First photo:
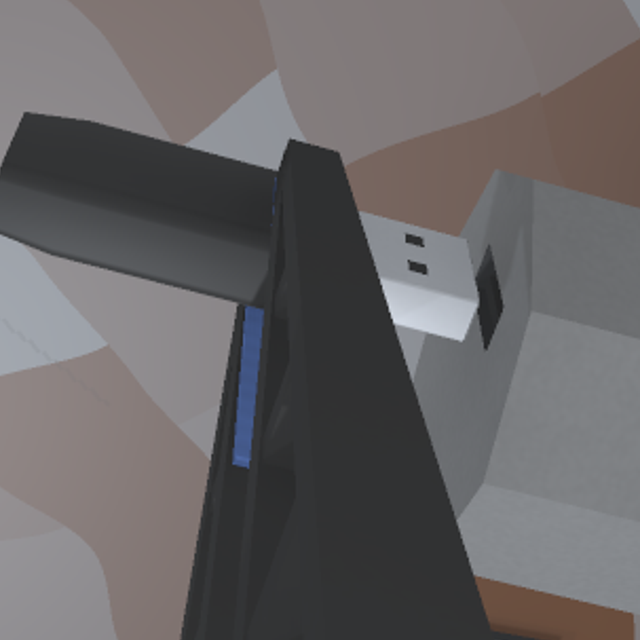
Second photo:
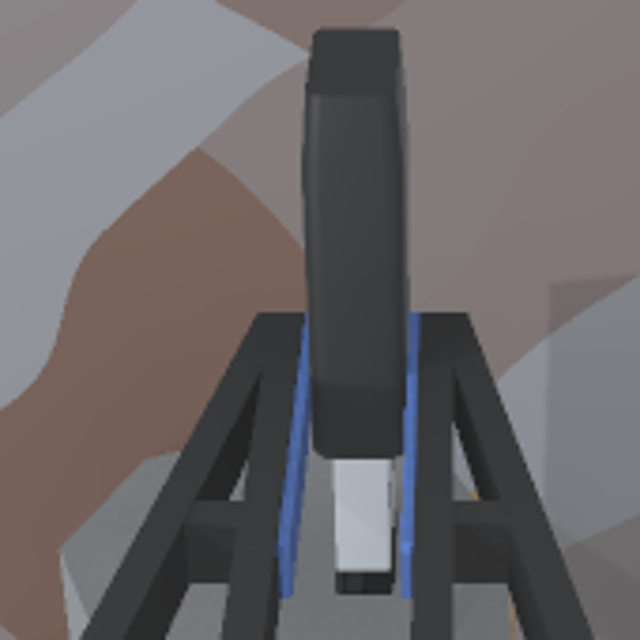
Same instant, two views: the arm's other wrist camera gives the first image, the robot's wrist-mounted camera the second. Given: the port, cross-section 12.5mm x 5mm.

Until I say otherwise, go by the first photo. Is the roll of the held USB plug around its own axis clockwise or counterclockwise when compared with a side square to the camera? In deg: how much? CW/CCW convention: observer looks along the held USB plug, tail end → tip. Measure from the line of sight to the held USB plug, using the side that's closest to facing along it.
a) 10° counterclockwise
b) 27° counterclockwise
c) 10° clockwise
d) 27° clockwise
d
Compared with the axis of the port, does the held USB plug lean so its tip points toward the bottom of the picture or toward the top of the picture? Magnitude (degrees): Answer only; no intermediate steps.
0°
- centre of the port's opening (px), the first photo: (487,296)
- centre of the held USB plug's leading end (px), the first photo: (466,289)
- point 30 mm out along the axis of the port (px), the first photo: (174,213)
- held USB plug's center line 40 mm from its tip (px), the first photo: (44,178)
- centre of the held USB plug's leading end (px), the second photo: (366,530)
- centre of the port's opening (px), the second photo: (366,550)
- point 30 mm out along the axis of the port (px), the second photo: (358,243)
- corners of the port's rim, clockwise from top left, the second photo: (340,507), (397,507), (393,594), (333,594)
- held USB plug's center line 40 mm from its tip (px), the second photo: (355,103)
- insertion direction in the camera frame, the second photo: [0.00, 0.86, 0.51]
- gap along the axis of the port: 0.0020 m
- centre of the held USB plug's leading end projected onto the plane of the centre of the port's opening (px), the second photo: (366,548)
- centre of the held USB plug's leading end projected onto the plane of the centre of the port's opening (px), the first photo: (487,295)
